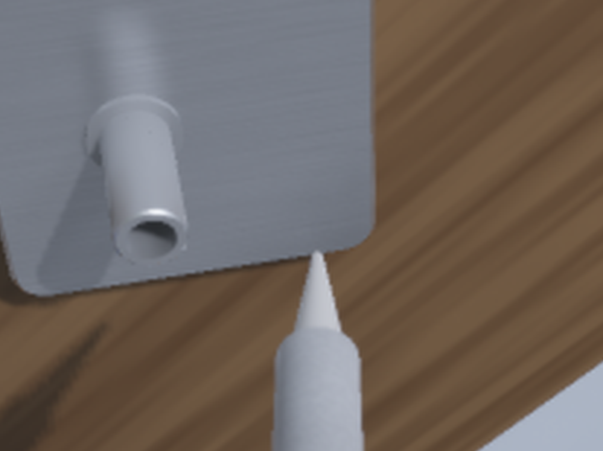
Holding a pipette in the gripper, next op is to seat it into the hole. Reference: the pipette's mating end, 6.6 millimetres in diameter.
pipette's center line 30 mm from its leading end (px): (317, 404)
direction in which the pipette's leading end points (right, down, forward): [0.00, -0.57, 0.82]
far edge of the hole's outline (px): (156, 258)
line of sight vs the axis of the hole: 43.5 degrees

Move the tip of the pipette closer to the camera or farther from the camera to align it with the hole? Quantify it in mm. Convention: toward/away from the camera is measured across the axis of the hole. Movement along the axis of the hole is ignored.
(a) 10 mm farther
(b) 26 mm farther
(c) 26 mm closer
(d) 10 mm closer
a

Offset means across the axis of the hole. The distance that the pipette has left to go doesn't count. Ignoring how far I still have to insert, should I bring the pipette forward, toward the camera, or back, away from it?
I should bring it back.

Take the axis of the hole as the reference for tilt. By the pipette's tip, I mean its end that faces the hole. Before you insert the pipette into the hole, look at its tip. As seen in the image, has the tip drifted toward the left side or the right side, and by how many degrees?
The right side, 9.0 degrees

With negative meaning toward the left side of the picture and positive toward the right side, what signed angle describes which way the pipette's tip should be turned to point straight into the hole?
-9.0°
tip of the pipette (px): (317, 256)
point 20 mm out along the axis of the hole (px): (168, 345)

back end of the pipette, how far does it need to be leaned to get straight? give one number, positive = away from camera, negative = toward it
+13.2°

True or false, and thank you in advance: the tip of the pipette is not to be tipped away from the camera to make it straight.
True
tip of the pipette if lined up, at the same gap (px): (168, 343)
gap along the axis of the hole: 20 mm
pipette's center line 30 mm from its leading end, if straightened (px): (366, 440)
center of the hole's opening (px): (151, 240)
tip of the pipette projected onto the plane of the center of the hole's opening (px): (290, 154)
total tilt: 15.9 degrees
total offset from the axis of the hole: 23 mm
